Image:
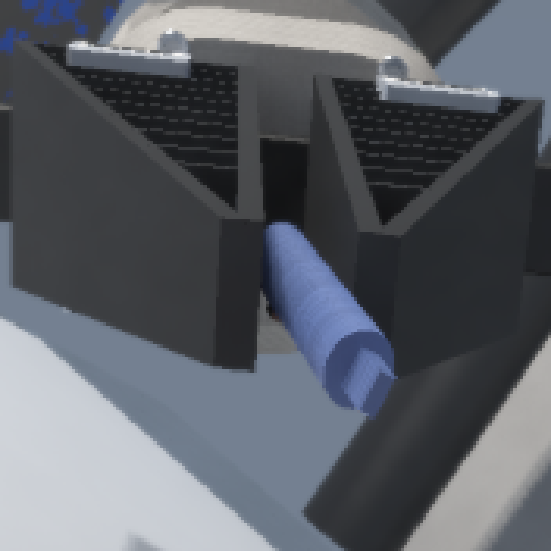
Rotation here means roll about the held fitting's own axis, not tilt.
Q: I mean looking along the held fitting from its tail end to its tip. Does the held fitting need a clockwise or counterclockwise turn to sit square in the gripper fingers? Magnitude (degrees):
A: 23° clockwise
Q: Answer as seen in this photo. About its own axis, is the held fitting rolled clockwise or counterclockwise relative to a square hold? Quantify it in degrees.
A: 23° clockwise
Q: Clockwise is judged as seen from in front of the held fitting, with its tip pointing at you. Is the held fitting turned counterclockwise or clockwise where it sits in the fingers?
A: Clockwise
